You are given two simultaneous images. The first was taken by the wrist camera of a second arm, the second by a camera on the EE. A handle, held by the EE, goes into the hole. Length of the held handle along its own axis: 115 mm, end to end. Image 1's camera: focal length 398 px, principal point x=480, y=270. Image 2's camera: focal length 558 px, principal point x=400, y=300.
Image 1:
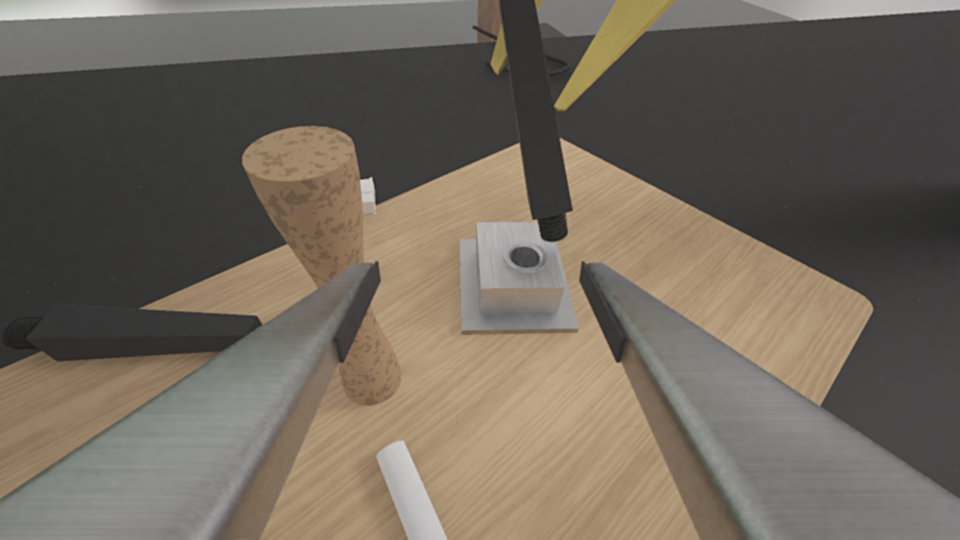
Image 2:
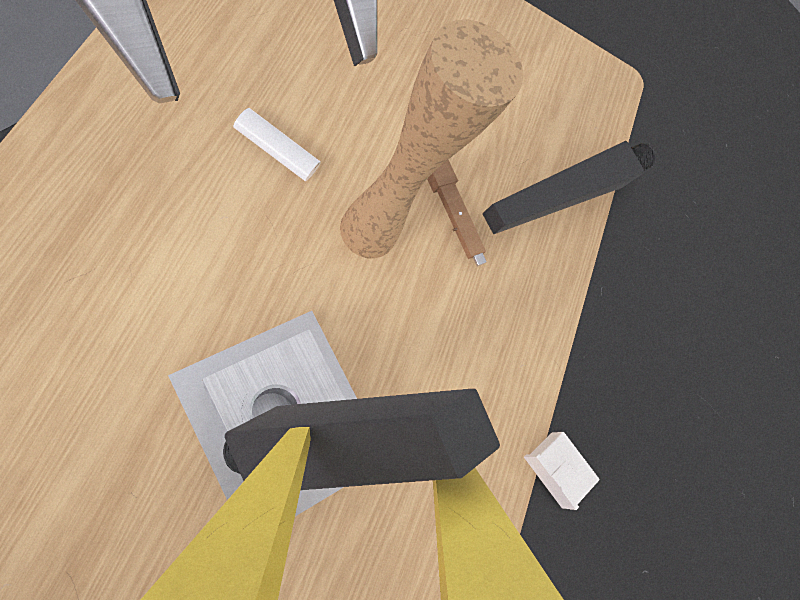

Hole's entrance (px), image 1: x=525, y=255
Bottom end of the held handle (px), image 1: x=554, y=234
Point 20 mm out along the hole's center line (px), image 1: x=529, y=227
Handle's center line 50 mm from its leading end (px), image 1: x=540, y=150
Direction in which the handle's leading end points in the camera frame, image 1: [0.25, 0.76, 0.61]
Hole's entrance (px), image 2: x=275, y=410
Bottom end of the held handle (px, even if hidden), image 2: x=244, y=450
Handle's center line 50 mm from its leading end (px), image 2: x=309, y=444
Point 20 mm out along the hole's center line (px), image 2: x=281, y=405
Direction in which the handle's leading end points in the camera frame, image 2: [-0.58, 0.24, 0.78]
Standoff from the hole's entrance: 9 mm
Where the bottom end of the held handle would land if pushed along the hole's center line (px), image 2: x=243, y=450
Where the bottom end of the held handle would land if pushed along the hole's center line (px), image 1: x=551, y=245

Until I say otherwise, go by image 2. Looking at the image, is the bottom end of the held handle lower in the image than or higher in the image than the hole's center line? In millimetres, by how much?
Lower, 15 mm

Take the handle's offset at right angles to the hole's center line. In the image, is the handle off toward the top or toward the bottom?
Bottom

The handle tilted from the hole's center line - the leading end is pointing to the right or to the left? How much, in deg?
Left, 18°

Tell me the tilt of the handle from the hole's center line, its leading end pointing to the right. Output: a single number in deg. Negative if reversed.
-18

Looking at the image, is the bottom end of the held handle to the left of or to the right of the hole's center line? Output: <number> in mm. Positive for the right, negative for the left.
-10

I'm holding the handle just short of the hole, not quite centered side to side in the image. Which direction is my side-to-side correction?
Rightward.

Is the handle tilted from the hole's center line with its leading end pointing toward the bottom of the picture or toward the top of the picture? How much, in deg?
Down, 1°

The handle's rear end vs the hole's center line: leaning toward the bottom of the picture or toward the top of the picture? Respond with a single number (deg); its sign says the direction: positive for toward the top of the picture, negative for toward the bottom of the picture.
1

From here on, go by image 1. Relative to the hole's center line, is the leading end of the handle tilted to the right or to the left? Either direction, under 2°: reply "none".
Right
